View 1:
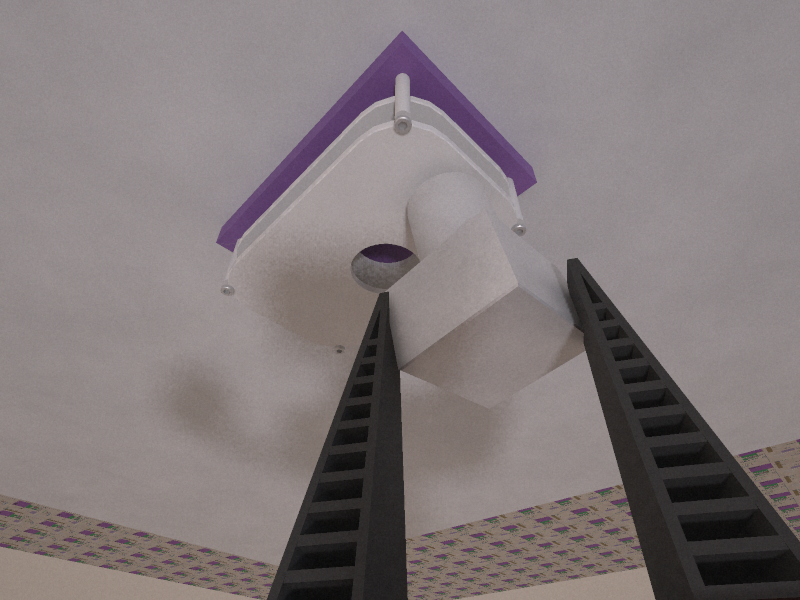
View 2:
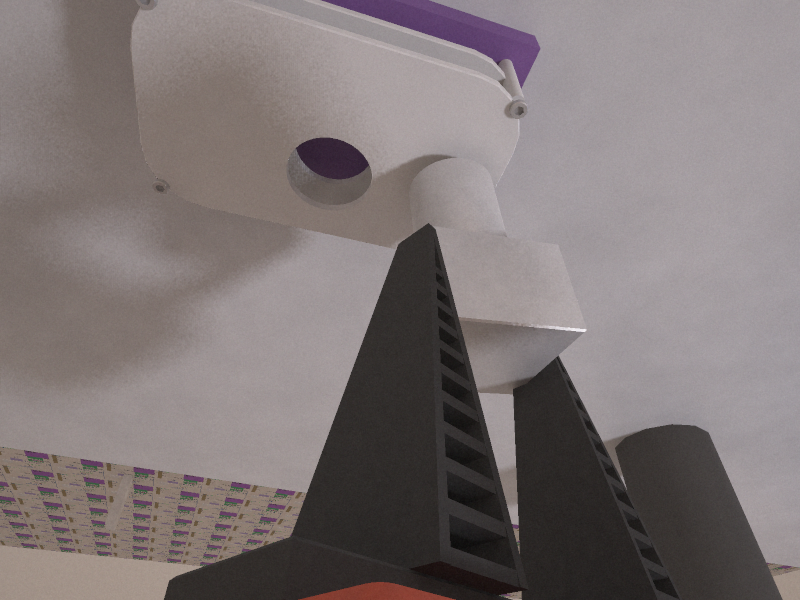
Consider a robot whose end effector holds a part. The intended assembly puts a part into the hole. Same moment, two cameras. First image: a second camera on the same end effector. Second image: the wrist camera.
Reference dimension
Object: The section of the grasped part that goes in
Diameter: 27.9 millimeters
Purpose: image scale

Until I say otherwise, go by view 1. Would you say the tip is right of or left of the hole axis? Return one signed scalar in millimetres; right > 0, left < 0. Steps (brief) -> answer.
Tip at (447, 207), hole at (386, 270)
Gap along the axis ≈ 3.8 mm
Pushed straight in, it lands at (446, 200)
Its miss has a component of 61.9 px right
Scale that way ≈ 2.67 px/mm
Offset = 61.9 / 2.67 = 23.2 mm
Answer: 23.2

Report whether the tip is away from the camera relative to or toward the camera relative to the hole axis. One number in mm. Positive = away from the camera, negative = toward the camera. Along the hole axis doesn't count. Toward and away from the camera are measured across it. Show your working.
View 1: tip at (447, 207), hole at (386, 270)
View 2: tip at (450, 191), hole at (329, 176)
Let g be the gap along the axis, d the offset away from view 1's camera, and s the offset to the right in view 1
s ≈ 23.2 mm
In view 1 it looks -22.2 mm out along the axis: 0.71 g + 0.71 d - 0.06 s = -22.2
In view 2 it looks 40.0 mm across the axis (right is positive): -0.71 d + 0.71 s = 40.0
Solving: g = 3.8 mm, d = -33.1 mm
Answer: -33.1

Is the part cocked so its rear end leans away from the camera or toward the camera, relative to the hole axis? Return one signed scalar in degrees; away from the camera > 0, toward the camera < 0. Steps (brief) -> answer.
Tip at (447, 207)
50 mm back along its center line: (486, 316)
If it were straight, that would be at (458, 319)
The difference has a component of 0.9 px toward the camera
At about 2.32 px/mm, that's 0.9 / 2.32 = 0.4 mm
Its rear end leans asin(0.4 / 50) = 0° that way
Answer: 0

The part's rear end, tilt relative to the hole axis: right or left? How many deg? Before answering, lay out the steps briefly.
Tip at (447, 207)
50 mm back along its center line: (486, 316)
If it were straight, that would be at (458, 319)
The difference has a component of 28.5 px right
At about 3.64 px/mm, that's 28.5 / 3.64 = 7.8 mm
Its rear end leans asin(7.8 / 50) = 9° that way, so its tip points left
Answer: 9° right

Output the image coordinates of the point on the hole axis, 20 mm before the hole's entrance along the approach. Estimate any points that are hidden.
(385, 308)

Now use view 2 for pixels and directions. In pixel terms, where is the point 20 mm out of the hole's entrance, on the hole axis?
(322, 213)

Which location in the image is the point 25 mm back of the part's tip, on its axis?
(461, 248)

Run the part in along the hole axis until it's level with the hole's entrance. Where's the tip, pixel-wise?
(449, 184)

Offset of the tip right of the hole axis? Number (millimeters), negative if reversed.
40.6

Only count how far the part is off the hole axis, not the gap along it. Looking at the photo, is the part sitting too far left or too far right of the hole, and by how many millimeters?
Too far right, 40.6 mm
